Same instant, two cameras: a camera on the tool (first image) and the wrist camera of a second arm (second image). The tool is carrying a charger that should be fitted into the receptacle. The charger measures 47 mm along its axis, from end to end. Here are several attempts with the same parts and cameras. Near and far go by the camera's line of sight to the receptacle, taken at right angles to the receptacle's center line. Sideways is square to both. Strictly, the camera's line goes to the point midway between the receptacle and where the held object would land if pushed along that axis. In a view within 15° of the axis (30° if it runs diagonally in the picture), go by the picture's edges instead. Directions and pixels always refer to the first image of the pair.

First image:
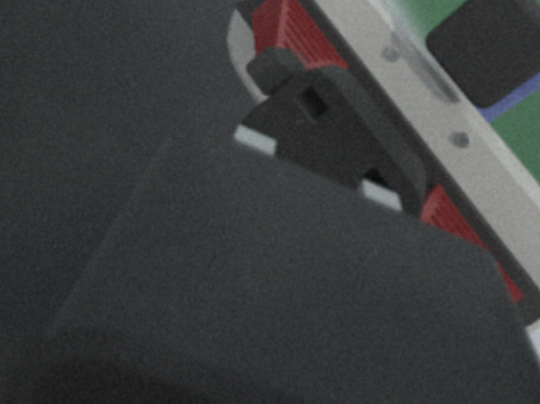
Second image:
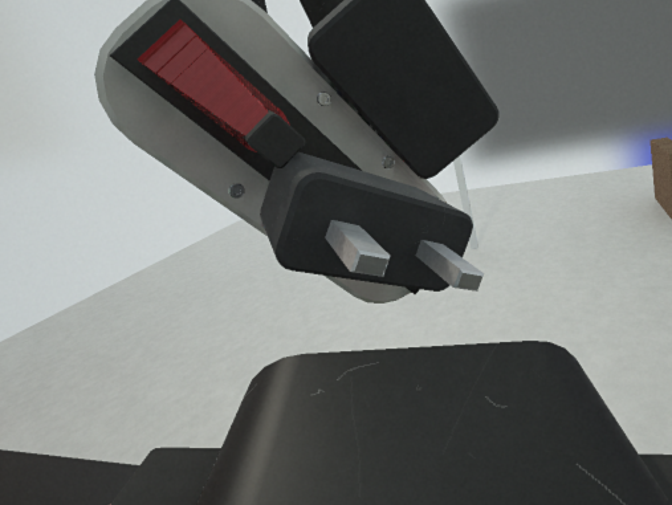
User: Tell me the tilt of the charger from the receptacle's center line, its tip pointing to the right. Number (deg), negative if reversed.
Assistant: -13

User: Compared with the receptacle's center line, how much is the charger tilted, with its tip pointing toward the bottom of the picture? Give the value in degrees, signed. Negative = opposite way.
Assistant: -18

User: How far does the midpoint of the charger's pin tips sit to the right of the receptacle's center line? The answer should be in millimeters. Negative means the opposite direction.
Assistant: 0.9

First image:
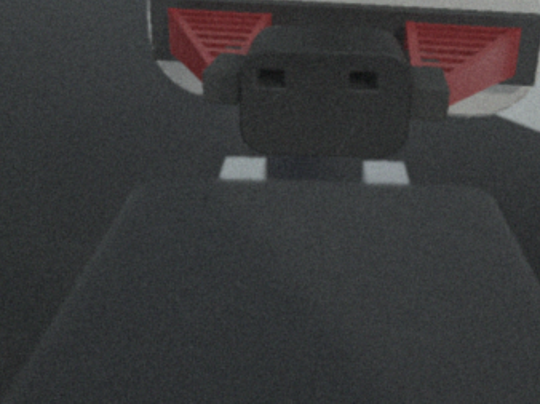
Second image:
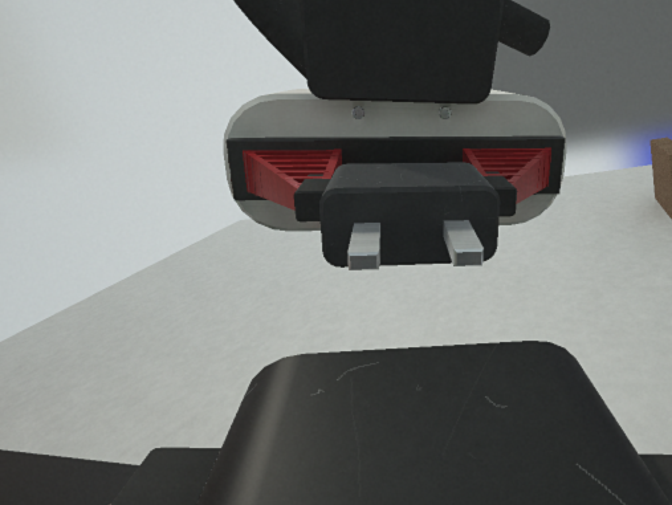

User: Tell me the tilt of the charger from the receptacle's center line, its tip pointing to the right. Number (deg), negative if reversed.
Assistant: 0

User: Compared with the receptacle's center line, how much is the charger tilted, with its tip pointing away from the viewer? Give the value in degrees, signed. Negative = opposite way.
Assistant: 0

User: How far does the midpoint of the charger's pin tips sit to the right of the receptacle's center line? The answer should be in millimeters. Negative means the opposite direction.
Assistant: 0.0

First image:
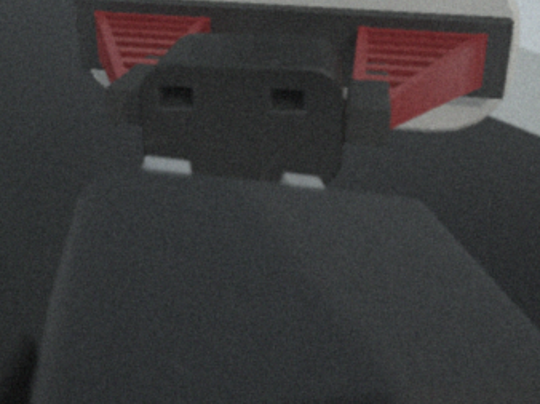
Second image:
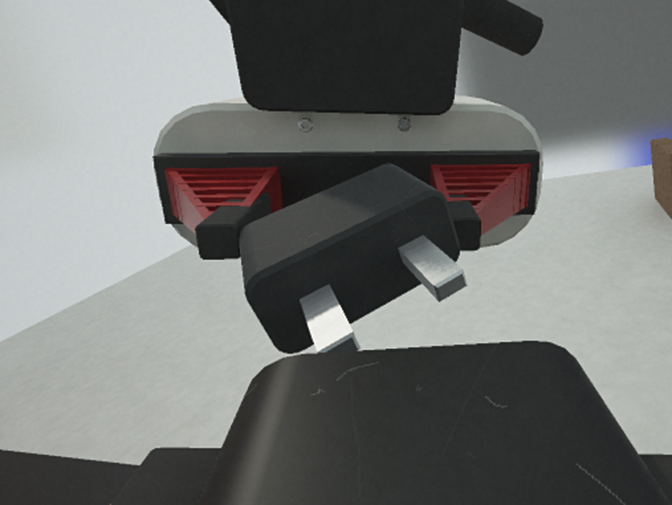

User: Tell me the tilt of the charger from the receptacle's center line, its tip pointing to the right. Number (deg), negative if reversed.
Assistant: -19

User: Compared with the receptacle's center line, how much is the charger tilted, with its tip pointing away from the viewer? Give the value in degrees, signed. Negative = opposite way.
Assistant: 8

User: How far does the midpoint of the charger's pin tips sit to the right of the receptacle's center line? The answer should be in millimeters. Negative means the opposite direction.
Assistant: 4.9

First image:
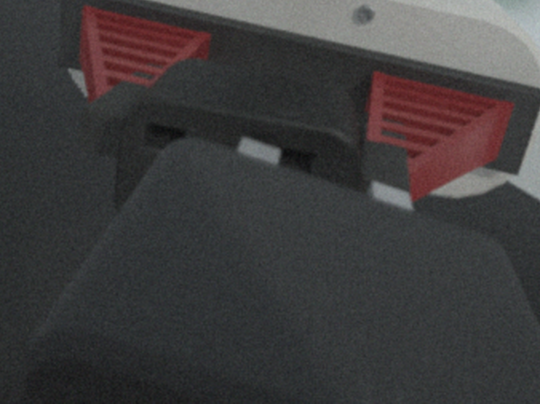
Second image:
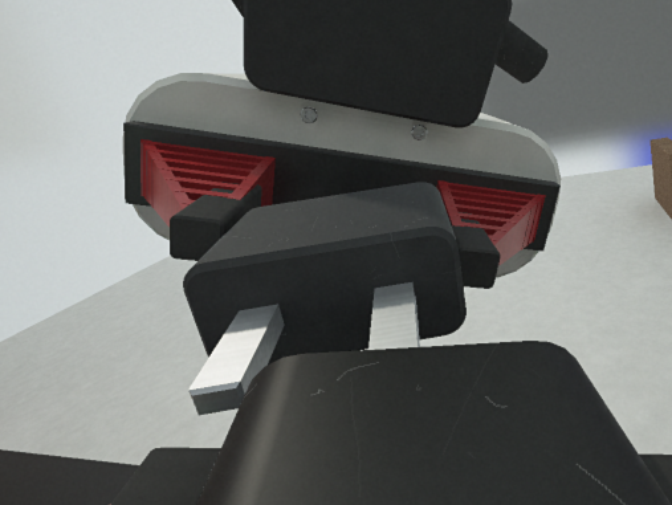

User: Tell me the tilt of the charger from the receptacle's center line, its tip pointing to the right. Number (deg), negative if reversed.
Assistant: 1

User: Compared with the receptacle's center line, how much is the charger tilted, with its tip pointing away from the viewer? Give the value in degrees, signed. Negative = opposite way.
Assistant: 1

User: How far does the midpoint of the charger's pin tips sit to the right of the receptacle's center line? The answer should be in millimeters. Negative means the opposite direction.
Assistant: 15.9

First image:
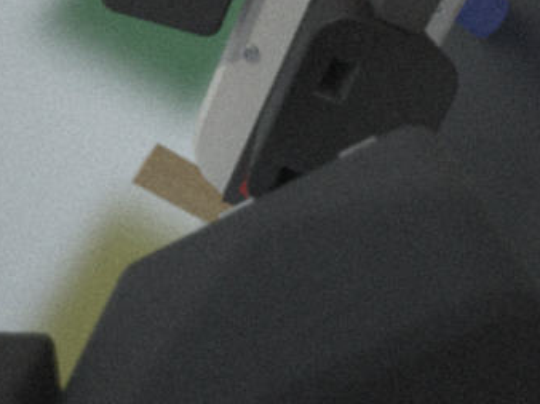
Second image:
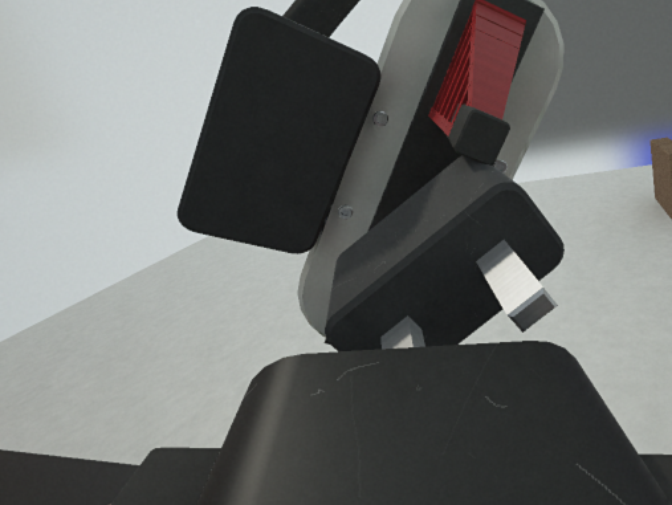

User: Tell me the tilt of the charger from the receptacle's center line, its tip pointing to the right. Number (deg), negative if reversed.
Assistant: -1

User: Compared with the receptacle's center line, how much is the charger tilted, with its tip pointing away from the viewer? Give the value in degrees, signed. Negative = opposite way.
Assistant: 2

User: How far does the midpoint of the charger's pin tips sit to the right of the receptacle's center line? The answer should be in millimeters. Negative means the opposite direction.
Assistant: -1.4

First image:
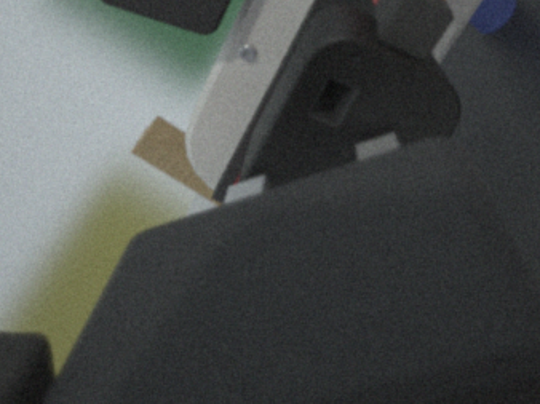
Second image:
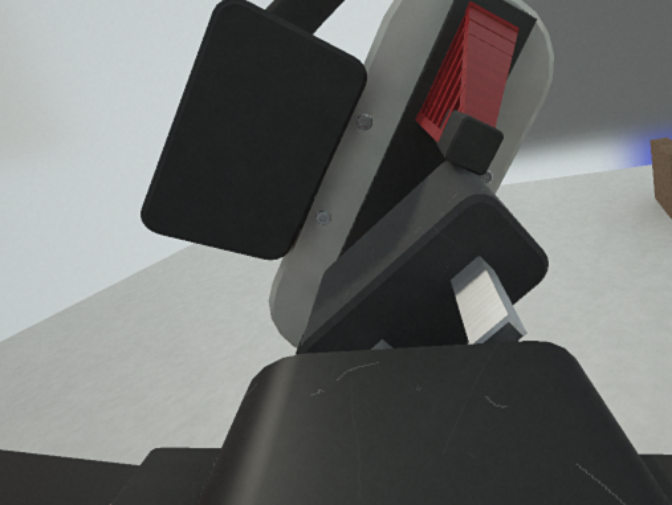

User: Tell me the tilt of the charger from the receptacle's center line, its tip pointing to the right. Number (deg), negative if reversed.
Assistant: 0

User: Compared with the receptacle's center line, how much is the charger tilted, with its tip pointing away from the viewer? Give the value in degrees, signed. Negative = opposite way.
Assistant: 0

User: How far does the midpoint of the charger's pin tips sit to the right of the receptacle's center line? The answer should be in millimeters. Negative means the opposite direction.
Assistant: 2.0
